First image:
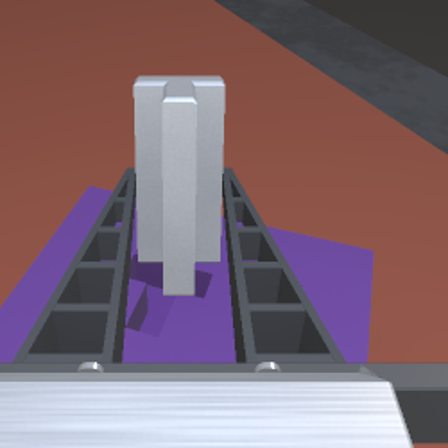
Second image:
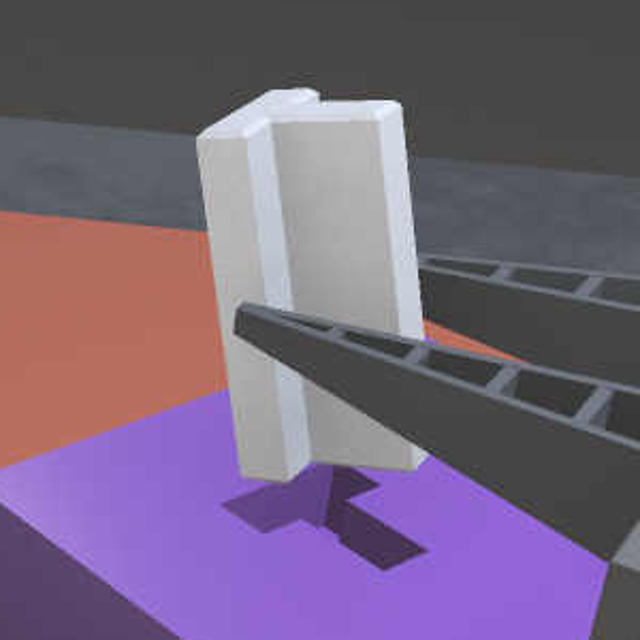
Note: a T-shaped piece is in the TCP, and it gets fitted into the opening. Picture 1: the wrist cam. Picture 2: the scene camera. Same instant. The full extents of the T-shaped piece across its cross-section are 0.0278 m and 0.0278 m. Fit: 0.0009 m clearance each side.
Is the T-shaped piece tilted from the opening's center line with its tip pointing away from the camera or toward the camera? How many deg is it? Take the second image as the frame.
5° toward
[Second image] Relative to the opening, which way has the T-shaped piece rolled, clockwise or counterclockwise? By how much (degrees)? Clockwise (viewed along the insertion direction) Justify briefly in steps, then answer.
Across its tip, its midline runs from (282, 450) to (419, 464)
Matched to the opening, that would run from (295, 441) to (406, 473)
So it's rolled about 19° counterclockwise
Answer: 19° counterclockwise
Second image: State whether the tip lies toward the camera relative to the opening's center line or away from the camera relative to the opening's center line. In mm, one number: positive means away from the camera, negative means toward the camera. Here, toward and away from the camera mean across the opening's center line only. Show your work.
The second image: tip at (349, 457), opening at (340, 519)
The first image: tip at (178, 272), opening at (158, 295)
Let g be the gap along the axis, d the offset away from the second image's camera, and s the offset to the right in the second image
s ≈ -0.4 mm
In the second image it looks 11.0 mm out along the axis: 0.85 g + 0.53 d = 11.0
In the first image it looks 7.1 mm across the axis (right is positive): 0.96 d + 0.27 s = 7.1
Solving: g = 8.3 mm, d = 7.5 mm
Answer: 7.5
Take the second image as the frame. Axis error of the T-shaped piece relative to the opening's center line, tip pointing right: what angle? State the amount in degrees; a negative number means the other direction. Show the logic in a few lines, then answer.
Tip at (349, 457)
50 mm back along its center line: (317, 184)
If it were straight, that would be at (395, 195)
The difference has a component of 79.4 px left
At about 6.23 px/mm, that's 79.4 / 6.23 = 12.7 mm
Its upper end leans asin(12.7 / 50) = 15° that way, so its tip points right
Answer: 15
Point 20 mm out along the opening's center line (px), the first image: (156, 253)
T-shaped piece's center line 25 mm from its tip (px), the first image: (179, 203)
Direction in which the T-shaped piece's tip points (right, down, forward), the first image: [0.00, 0.95, 0.31]
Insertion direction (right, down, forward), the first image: [0.00, 0.83, 0.56]
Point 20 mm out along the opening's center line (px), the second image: (358, 420)
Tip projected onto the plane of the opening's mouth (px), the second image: (341, 497)
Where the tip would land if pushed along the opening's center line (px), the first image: (178, 289)
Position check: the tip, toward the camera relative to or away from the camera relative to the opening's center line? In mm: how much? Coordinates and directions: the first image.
2.6 mm away
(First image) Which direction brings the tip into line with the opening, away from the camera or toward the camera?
Toward
